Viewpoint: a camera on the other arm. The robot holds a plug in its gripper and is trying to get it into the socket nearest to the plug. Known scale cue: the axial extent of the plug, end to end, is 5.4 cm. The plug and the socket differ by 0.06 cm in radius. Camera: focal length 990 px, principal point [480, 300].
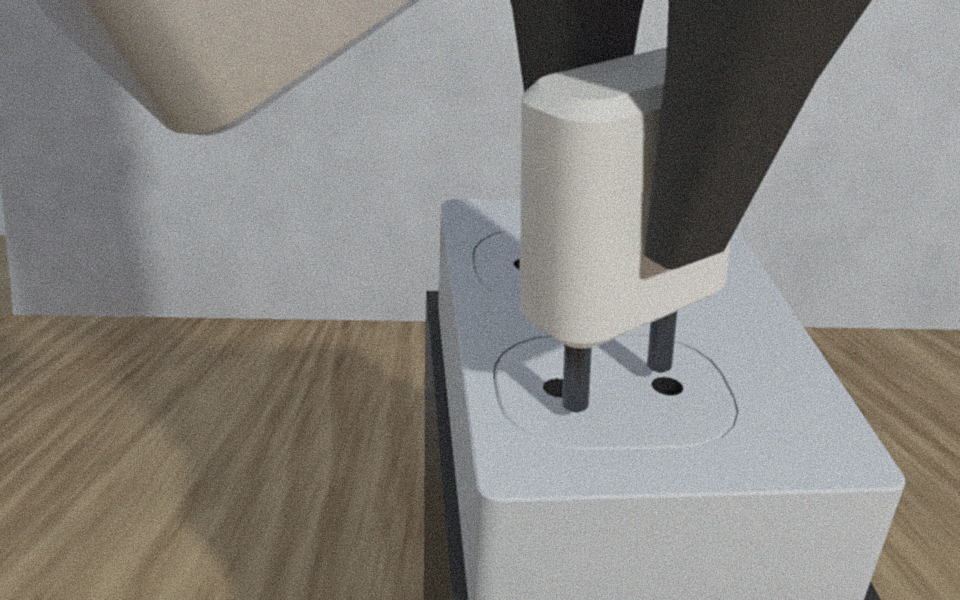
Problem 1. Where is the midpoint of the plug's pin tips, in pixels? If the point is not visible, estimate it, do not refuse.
[618, 386]
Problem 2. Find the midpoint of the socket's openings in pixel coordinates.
[613, 387]
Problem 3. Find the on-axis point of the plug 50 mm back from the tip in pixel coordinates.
[637, 96]
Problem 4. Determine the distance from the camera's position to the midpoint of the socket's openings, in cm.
17.2 cm
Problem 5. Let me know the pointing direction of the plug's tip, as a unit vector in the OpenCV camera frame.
[0.01, 0.87, 0.49]
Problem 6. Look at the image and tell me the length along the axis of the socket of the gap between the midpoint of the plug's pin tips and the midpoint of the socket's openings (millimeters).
3 mm
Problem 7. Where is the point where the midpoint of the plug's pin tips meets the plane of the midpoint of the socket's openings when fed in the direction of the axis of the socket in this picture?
[616, 400]
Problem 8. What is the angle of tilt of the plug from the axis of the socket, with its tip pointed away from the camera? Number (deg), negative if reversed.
-1
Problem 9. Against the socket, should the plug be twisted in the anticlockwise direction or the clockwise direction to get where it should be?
clockwise
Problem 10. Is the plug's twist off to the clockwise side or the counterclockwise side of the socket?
counterclockwise
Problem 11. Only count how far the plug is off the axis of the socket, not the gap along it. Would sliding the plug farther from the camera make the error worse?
No
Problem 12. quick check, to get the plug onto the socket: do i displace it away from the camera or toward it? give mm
away from the camera, 4 mm
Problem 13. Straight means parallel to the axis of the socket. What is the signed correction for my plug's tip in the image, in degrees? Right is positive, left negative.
-4°
